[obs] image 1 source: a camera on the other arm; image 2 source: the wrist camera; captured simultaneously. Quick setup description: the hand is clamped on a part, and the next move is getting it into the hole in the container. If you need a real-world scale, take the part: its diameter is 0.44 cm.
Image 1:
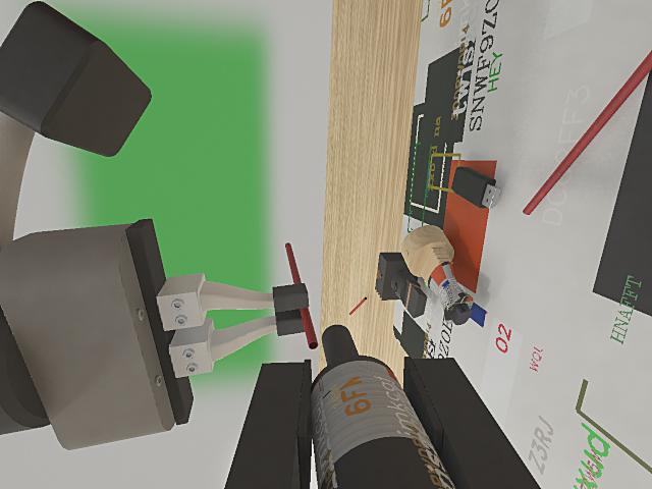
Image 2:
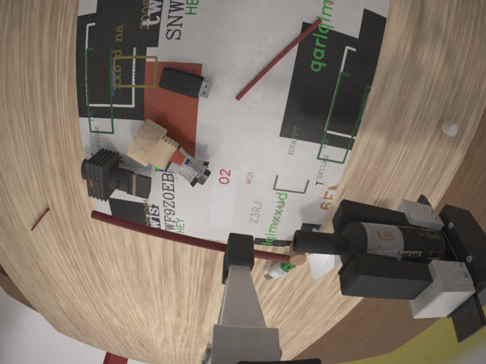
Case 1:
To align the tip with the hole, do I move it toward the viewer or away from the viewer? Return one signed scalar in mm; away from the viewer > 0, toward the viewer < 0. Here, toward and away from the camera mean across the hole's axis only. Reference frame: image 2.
+2
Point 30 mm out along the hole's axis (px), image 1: (326, 307)
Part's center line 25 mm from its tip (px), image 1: (304, 311)
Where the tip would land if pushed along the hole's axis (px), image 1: (314, 350)
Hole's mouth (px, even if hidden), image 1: (336, 337)
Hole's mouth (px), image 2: (295, 240)
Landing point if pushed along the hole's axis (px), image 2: (294, 259)
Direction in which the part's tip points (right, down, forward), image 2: [0.95, 0.24, 0.19]
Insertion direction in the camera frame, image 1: [0.13, 0.24, -0.96]
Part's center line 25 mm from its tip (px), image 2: (244, 251)
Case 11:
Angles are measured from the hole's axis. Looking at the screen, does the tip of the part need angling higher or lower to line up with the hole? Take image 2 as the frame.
Higher
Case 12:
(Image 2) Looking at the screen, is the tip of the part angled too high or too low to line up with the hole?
Too low
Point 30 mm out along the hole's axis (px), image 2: (242, 234)
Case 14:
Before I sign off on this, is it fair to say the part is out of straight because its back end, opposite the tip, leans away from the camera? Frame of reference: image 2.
No
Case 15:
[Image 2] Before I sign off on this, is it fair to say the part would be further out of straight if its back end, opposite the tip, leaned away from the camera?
No
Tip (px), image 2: (288, 258)
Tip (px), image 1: (313, 345)
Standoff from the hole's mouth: 4 mm
